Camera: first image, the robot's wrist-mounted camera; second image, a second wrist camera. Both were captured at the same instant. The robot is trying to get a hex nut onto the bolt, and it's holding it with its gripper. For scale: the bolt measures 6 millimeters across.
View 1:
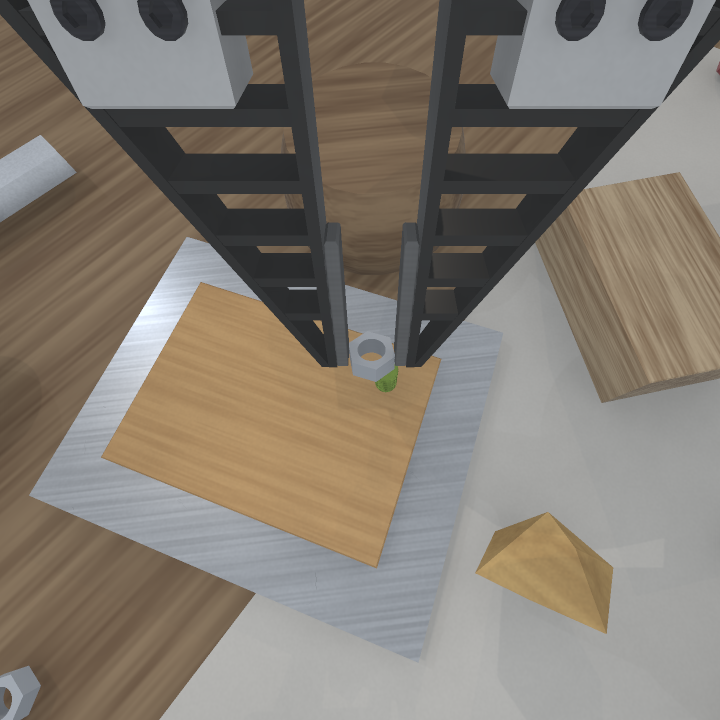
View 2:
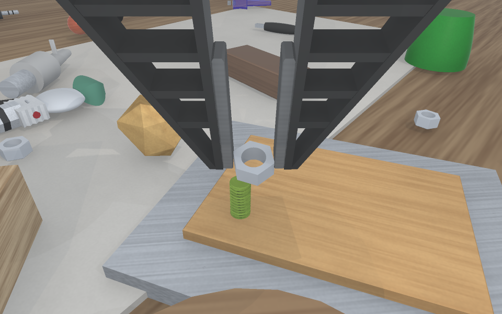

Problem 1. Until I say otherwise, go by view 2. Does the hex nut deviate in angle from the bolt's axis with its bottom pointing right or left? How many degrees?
1° right

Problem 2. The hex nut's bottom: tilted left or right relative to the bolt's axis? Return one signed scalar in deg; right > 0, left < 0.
1

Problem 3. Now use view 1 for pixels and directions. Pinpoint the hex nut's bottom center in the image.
(371, 363)

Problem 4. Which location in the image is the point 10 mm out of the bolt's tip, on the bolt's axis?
(387, 355)

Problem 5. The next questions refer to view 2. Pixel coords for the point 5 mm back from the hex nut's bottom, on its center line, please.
(253, 157)

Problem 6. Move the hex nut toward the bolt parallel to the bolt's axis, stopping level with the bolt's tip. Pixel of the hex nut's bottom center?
(253, 182)

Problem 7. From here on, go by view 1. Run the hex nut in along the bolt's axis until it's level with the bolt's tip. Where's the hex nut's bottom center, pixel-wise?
(371, 368)

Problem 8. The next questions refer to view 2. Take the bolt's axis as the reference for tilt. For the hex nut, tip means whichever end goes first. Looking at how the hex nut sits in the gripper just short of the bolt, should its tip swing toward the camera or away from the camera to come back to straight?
Its tip should swing 18° toward the camera.

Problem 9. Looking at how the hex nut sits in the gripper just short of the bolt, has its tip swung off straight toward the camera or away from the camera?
Its tip has swung 18° away from the camera.

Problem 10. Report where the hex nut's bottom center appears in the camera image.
(253, 169)

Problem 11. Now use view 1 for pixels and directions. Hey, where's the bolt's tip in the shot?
(386, 369)

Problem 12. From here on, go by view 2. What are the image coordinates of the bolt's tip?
(240, 181)

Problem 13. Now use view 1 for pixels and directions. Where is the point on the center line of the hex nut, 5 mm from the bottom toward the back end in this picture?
(371, 349)

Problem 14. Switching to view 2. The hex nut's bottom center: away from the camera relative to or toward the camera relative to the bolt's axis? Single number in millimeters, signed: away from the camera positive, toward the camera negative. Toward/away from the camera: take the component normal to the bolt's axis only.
0

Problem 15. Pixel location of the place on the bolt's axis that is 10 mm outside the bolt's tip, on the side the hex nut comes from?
(240, 150)

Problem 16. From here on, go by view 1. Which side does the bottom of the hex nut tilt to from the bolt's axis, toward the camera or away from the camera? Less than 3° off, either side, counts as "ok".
toward
